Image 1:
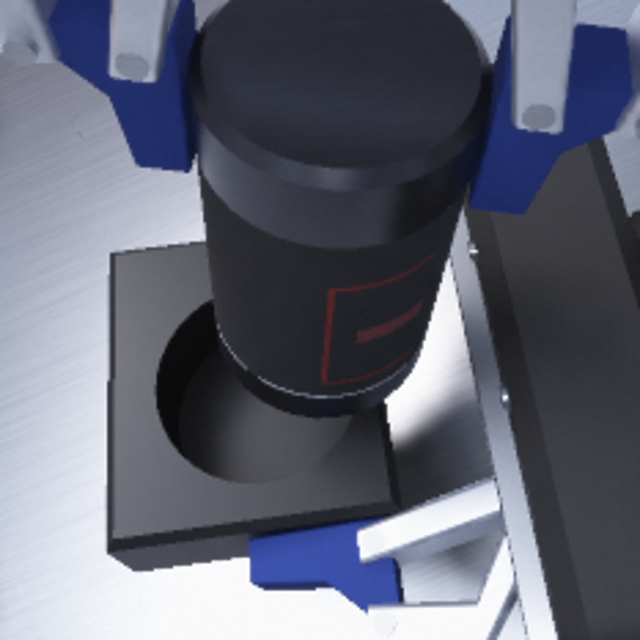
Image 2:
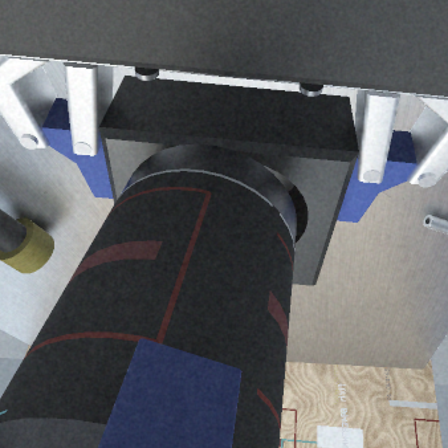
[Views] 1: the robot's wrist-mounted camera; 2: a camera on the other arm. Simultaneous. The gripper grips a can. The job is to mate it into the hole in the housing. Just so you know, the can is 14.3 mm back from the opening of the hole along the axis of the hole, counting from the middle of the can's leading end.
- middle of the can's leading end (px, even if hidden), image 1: [321, 322]
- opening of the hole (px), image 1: [257, 378]
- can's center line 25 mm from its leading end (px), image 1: [326, 260]
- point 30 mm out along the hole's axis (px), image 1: [239, 327]
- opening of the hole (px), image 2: [233, 217]
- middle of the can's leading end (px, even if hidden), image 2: [211, 214]
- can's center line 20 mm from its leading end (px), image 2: [193, 271]
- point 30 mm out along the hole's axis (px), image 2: [223, 302]
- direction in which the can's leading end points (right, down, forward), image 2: [0.15, -0.63, 0.76]
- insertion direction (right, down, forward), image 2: [0.08, -0.72, 0.69]
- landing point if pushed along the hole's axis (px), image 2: [217, 177]
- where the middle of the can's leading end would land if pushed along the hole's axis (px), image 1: [325, 346]
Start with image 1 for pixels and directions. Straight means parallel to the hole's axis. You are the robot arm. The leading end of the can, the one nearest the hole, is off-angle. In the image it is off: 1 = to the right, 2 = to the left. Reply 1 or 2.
2
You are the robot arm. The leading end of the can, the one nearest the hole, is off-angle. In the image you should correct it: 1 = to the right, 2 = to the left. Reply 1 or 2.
1
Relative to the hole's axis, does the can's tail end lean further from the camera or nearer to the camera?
further
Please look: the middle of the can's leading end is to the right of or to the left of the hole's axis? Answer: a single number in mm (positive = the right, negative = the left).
16.2
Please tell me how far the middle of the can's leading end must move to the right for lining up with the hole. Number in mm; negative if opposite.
-16.2
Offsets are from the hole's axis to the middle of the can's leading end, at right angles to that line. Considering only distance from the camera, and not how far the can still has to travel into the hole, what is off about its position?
It is too far from the camera
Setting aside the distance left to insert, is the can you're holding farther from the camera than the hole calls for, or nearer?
Farther
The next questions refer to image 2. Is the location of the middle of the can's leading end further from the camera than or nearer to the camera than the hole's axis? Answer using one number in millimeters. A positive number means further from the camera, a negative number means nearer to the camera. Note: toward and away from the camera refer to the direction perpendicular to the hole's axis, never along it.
-15.3
